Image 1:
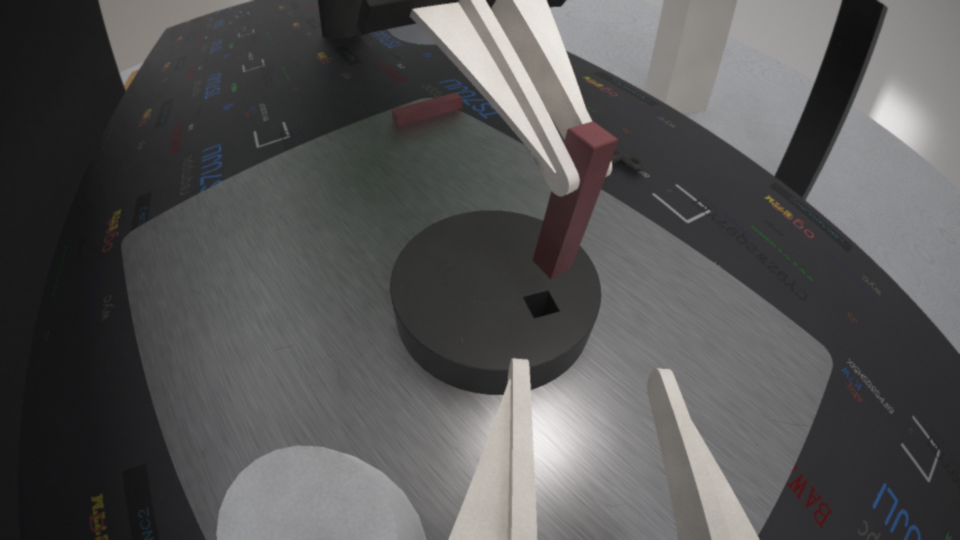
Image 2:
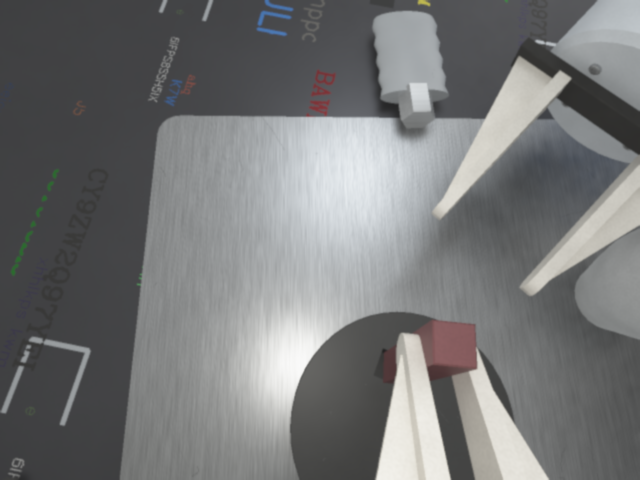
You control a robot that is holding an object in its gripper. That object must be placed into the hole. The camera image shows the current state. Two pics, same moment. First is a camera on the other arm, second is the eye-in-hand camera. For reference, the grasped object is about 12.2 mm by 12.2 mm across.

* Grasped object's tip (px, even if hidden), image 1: [551, 264]
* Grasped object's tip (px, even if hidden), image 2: [397, 369]
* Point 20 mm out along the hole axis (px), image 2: [400, 367]
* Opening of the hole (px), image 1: [541, 304]
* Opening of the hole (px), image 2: [391, 367]
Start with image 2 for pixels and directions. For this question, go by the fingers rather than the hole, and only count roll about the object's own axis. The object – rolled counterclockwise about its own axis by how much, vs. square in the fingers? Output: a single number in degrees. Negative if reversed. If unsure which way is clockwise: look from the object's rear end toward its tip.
0
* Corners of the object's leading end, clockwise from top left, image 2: [384, 354], [410, 356], [410, 384], [383, 381]
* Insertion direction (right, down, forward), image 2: [-0.04, 0.29, 0.96]
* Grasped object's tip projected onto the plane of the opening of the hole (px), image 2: [386, 369]
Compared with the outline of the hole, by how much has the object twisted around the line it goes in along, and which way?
Anticlockwise, 17°.
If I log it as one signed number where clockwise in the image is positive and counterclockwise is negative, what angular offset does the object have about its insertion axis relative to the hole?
-17°
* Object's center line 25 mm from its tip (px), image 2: [413, 362]
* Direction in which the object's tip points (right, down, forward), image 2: [-0.06, 0.39, 0.92]
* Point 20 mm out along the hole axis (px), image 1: [547, 275]
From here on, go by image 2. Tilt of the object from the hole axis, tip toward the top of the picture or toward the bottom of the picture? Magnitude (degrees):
6 degrees down
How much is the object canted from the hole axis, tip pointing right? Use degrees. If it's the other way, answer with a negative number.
-1
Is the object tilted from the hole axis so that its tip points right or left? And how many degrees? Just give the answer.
1 degree left
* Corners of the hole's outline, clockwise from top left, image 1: [522, 296], [548, 290], [560, 311], [533, 318]
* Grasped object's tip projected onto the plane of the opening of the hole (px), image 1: [543, 300]
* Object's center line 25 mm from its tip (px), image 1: [564, 224]
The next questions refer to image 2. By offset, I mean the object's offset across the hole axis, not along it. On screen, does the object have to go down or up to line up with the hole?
Up
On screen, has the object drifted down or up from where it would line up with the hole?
Down
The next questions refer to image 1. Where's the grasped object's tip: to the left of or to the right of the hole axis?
Right
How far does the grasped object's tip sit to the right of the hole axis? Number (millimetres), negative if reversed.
1
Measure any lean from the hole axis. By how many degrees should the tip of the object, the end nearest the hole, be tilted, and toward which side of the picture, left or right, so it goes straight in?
4° to the right
